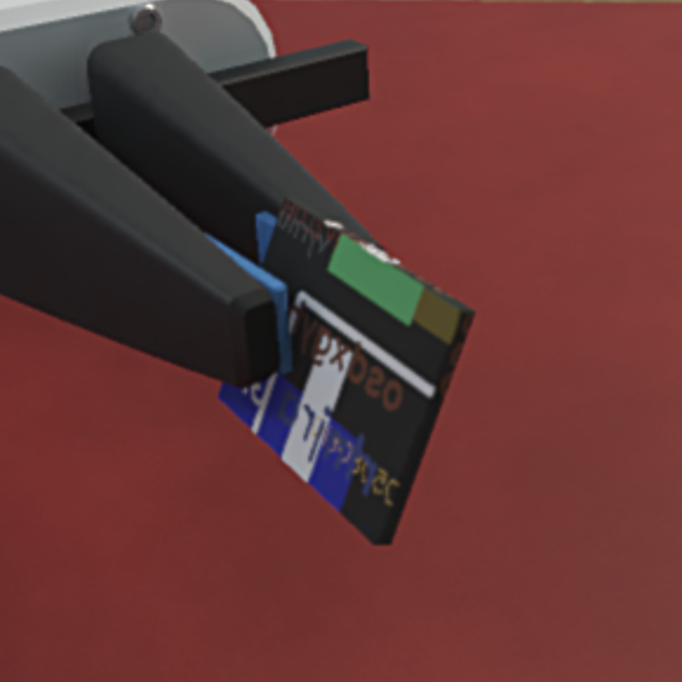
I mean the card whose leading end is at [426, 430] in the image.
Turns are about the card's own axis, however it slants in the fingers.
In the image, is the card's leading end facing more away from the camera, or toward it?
Toward
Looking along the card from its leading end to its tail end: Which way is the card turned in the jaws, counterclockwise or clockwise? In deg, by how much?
25.3° clockwise
